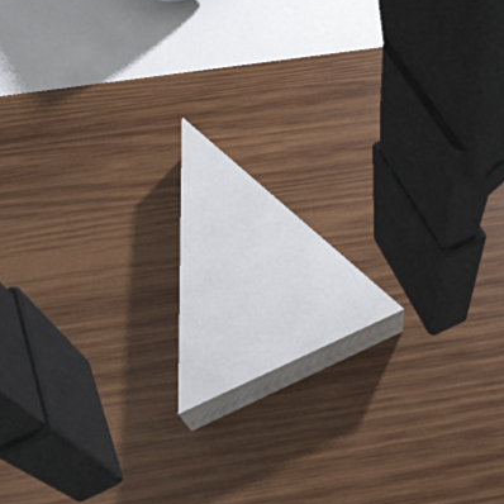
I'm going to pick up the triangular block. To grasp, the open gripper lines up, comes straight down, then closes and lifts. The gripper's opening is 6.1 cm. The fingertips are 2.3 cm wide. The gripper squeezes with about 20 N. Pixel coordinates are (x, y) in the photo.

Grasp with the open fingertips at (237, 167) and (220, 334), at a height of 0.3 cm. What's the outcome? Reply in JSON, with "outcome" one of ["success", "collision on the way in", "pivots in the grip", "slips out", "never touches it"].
{"outcome": "collision on the way in"}
